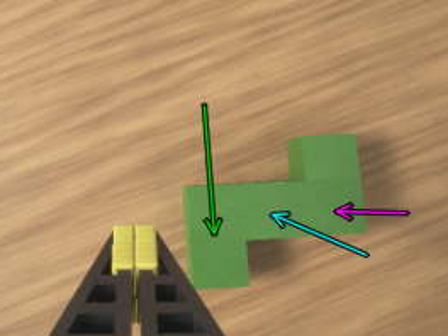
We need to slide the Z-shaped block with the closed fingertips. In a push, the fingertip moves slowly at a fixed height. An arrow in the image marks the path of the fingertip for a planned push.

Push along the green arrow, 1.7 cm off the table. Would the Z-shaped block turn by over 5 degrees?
Yes.
